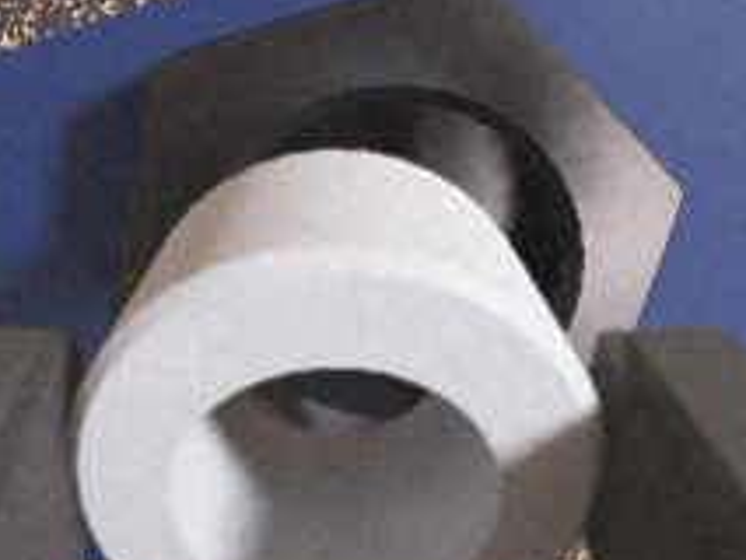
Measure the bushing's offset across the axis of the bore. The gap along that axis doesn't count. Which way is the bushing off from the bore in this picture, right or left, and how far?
Left, 6 mm
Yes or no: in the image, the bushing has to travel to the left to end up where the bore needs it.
No
